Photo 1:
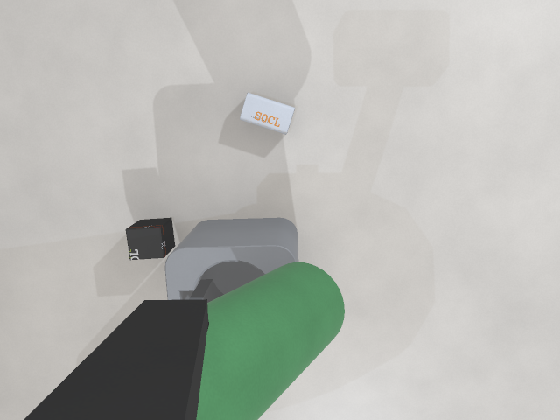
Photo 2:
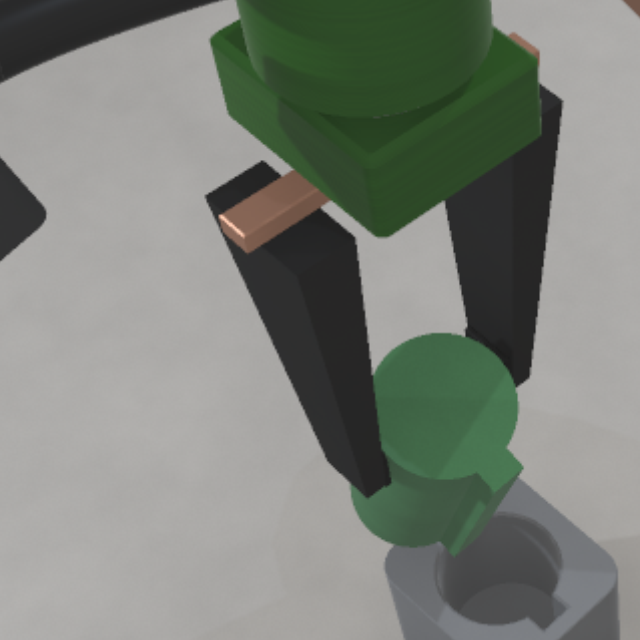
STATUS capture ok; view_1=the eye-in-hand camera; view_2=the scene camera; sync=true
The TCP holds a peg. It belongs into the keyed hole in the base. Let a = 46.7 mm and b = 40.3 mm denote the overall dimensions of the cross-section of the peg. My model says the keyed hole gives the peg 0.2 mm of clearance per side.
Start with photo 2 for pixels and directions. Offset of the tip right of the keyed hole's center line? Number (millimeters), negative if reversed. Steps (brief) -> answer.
Tip at (412, 486), keyed hole at (498, 568)
Gap along the axis ≈ 19.1 mm
Pushed straight in, it lands at (419, 515)
Its miss has a component of 67.4 px left
Scale that way ≈ 3.01 px/mm
Offset = 67.4 / 3.01 = 22.4 mm
=> -22.4
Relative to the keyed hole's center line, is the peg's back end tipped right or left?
right
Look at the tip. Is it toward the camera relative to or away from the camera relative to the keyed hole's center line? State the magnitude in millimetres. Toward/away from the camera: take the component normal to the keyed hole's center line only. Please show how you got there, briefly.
Photo 2: tip at (412, 486), keyed hole at (498, 568)
Photo 1: tip at (301, 305), keyed hole at (233, 301)
Let g be the gap along the axis, d the offset away from photo 2's camera, and s the offset to the right in photo 2
s ≈ -22.4 mm
In photo 2 it looks 31.0 mm out along the axis: 0.47 g + 0.88 d + 0.04 s = 31.0
In photo 1 it looks 29.8 mm across the axis (right is positive): 0.98 d - 0.2 s = 29.8
Solving: g = 19.5 mm, d = 25.8 mm
=> away, 25.8 mm
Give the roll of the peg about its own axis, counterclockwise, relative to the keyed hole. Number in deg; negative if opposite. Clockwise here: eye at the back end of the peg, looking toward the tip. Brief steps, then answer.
Across its tip, its midline runs from (365, 434) to (459, 539)
Matched to the keyed hole, that would run from (364, 435) to (461, 538)
So it's rolled about 2° clockwise
=> -2
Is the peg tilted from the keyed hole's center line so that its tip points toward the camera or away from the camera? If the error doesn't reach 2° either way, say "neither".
away
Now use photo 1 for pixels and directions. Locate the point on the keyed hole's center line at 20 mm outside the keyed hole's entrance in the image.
(227, 317)
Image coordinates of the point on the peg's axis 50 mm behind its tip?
(251, 343)
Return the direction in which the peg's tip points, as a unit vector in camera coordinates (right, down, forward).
[0.41, -0.10, 0.91]
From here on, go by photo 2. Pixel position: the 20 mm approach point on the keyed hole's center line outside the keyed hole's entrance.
(493, 539)
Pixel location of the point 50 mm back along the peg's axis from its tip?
(424, 455)
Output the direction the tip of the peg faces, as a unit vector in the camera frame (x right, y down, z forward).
[-0.22, 0.23, 0.95]
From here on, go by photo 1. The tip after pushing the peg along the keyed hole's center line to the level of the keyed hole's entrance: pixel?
(301, 291)
